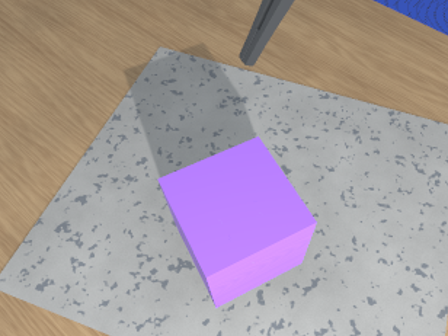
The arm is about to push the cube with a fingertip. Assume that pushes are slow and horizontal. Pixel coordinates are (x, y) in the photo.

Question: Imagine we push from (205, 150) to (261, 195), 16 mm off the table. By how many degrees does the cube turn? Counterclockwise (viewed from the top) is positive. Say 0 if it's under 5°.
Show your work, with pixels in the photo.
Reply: In the photo, it goes mostly right.
The center of mass is at (236, 225). Projected to the push's height, it's at (237, 235).
The push's line passes above the center of mass.
Pushing right, above the center of mass, turns it clockwise.
Answer: -19
